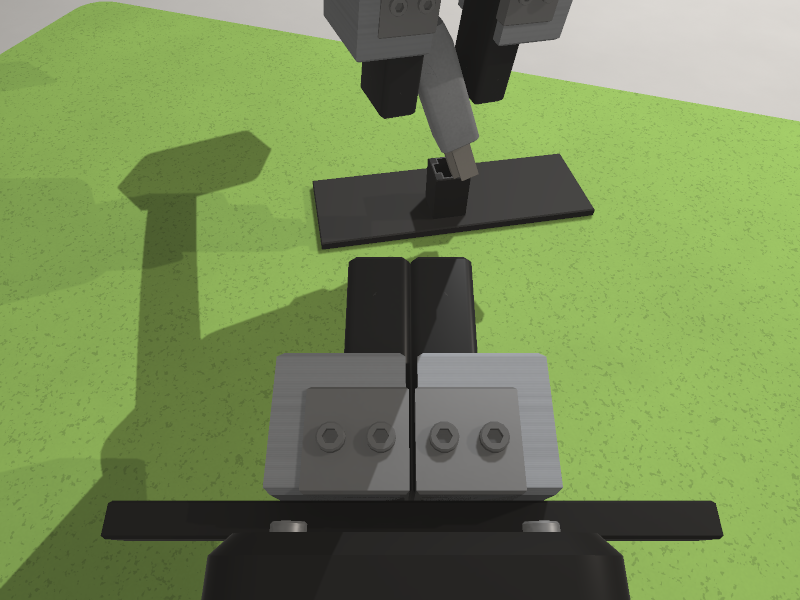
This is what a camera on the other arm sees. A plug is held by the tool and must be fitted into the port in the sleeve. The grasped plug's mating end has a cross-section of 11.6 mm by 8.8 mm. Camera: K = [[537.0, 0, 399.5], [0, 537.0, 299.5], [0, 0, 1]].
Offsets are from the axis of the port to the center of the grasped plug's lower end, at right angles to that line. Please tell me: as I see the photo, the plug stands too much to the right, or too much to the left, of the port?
Too much to the right
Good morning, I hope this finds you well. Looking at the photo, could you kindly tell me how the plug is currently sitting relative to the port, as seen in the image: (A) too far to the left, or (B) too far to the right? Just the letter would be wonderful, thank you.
B
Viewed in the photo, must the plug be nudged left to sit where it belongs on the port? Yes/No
Yes
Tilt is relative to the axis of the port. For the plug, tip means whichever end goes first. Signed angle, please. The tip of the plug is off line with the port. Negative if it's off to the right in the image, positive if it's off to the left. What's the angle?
-20°
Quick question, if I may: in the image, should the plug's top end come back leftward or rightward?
It should come back 20° rightward.
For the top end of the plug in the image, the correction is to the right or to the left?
right
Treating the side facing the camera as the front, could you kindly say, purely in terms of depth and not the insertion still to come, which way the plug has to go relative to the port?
Toward the back
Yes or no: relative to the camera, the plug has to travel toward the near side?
No
